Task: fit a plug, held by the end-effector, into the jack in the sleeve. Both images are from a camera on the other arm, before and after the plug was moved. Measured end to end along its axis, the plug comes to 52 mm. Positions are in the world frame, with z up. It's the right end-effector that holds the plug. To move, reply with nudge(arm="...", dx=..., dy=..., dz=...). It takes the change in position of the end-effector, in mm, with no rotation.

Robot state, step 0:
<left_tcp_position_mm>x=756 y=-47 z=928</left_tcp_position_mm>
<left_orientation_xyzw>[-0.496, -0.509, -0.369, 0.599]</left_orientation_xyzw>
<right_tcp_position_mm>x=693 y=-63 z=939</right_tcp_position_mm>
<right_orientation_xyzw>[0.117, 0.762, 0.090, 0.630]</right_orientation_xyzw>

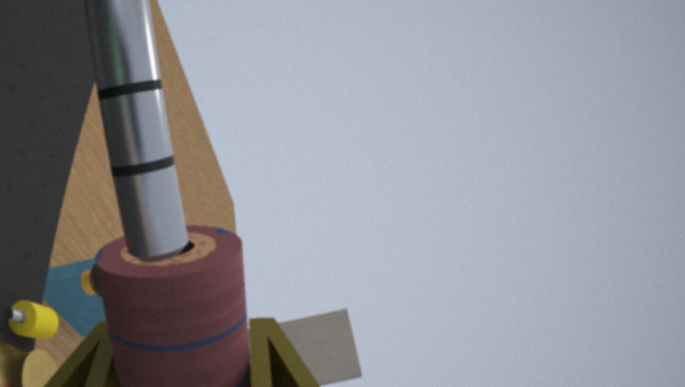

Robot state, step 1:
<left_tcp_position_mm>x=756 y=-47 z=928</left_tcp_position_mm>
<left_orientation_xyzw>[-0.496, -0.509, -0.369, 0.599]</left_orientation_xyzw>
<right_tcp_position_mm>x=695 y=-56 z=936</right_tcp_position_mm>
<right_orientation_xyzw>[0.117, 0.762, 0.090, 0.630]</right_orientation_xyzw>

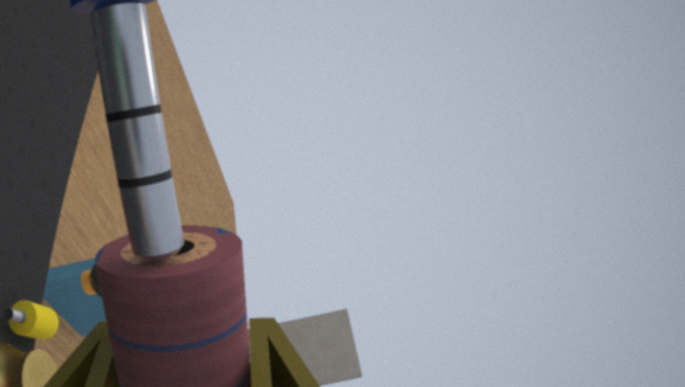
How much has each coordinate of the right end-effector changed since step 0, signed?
x=2 y=7 z=-3
